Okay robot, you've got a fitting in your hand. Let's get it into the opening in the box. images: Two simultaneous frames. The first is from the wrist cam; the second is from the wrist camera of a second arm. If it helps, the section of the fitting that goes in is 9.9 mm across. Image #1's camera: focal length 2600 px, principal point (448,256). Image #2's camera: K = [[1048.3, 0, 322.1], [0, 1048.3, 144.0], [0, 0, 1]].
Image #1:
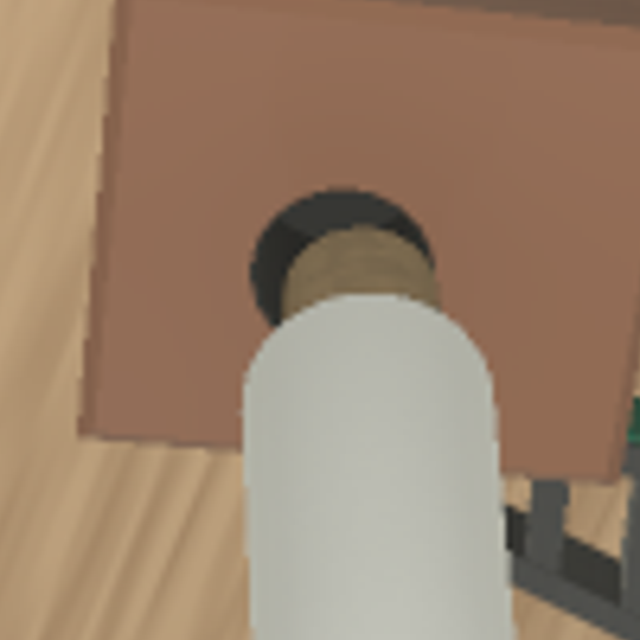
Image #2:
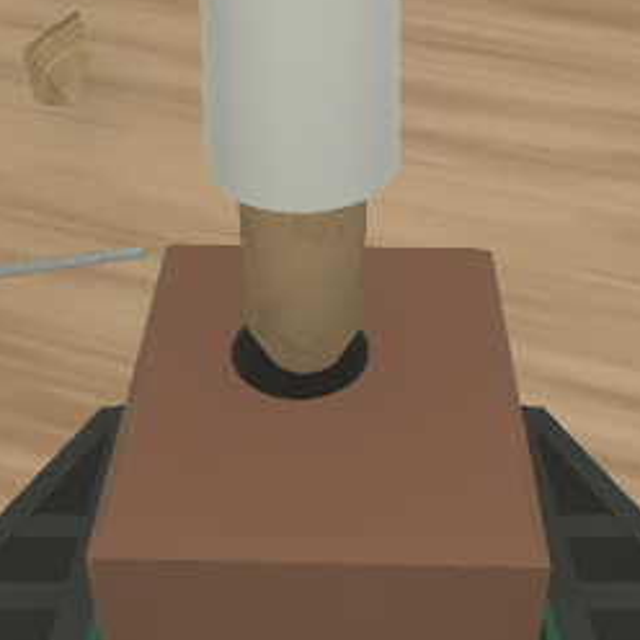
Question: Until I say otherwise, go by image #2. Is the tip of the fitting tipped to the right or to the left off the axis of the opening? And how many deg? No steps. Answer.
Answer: 0°
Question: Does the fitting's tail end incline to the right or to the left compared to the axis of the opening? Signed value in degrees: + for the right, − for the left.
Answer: 0
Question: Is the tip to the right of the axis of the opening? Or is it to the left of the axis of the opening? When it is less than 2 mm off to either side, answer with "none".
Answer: none
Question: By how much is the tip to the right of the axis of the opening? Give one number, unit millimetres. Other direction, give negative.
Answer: 0.4
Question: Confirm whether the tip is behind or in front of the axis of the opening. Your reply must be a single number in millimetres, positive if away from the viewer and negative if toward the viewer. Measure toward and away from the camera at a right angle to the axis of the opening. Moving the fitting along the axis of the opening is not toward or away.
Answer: -1.0
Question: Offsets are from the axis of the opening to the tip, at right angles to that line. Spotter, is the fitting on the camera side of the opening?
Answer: Yes
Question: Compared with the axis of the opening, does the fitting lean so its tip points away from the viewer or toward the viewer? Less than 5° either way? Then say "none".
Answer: none
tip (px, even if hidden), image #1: (359,276)
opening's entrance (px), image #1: (342,274)
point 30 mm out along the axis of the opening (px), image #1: (354,496)
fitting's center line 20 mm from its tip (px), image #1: (368,417)
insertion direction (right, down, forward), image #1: [-0.06, -0.40, 0.92]
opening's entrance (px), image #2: (300,349)
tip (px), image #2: (304,347)
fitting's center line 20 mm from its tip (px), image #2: (301,145)
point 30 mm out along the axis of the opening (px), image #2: (294,32)
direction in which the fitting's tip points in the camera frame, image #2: [0.00, 0.86, 0.51]
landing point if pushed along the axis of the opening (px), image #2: (305,357)
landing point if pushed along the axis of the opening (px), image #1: (358,269)
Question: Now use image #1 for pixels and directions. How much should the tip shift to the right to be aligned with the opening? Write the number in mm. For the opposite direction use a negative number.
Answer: -1.1
